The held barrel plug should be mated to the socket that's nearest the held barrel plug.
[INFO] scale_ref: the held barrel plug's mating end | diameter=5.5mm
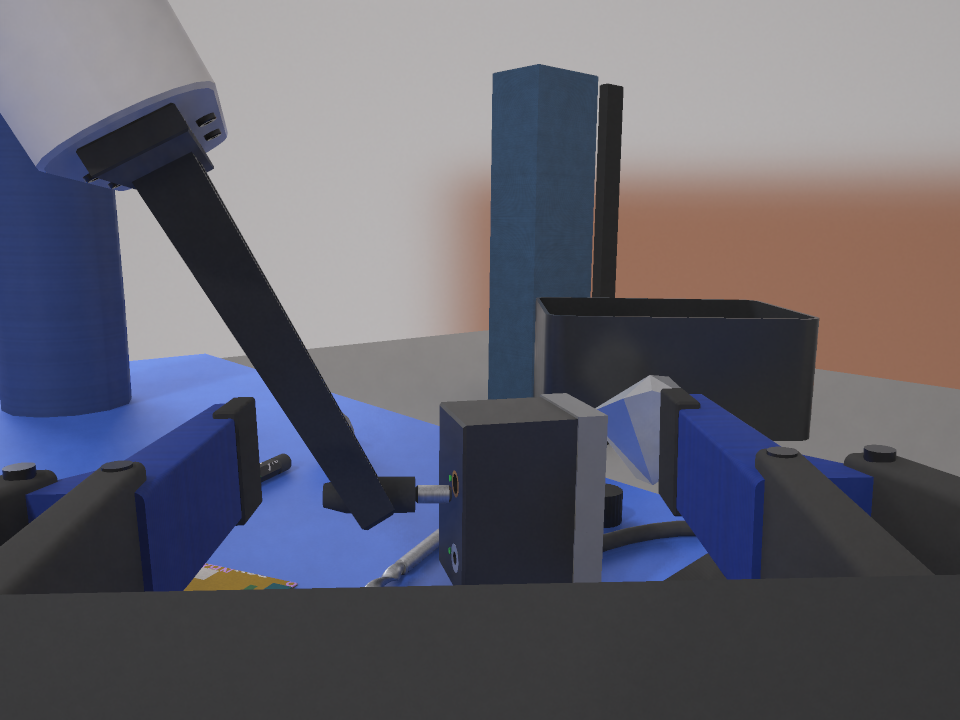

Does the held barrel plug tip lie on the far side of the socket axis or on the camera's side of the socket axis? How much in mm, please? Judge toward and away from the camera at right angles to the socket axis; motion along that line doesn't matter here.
Camera's side, 3 mm
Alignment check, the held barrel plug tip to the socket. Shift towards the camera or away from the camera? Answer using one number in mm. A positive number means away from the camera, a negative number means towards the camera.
3
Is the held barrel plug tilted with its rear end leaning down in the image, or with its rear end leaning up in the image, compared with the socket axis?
Up
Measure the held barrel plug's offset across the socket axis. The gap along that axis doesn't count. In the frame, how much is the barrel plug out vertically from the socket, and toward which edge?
3 mm, toward the bottom edge
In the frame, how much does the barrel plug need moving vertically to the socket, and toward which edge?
3 mm, toward the top edge
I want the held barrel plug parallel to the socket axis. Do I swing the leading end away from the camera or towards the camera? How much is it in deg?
Away, 9°
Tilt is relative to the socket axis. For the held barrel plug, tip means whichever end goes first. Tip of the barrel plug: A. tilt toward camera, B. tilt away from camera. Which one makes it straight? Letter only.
B
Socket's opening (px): (455, 483)
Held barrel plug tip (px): (451, 493)
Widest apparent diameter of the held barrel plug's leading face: 13 px
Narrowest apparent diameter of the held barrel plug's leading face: 1 px
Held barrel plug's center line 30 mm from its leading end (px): (351, 495)
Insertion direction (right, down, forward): [0.96, -0.04, 0.27]
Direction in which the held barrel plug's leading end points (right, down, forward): [0.99, 0.01, 0.11]
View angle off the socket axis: 76°
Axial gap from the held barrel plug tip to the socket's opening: 2 mm
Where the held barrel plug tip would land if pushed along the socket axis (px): (458, 493)
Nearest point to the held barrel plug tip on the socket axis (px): (448, 484)
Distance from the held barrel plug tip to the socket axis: 4 mm
